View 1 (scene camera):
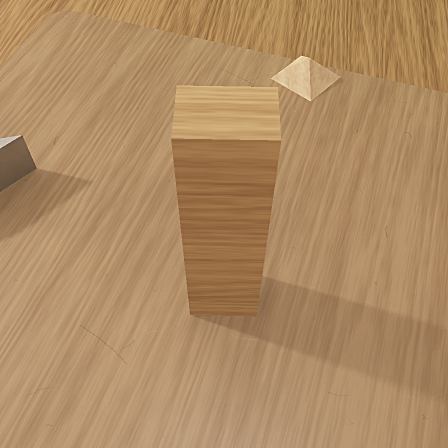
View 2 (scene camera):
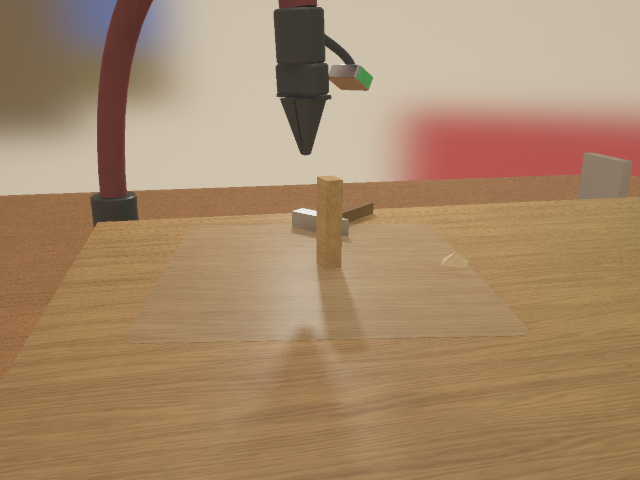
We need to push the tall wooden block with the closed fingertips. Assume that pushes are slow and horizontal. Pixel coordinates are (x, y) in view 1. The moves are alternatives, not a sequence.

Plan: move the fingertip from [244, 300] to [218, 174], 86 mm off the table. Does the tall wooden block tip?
Yes

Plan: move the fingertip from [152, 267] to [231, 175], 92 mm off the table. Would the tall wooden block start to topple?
Yes.
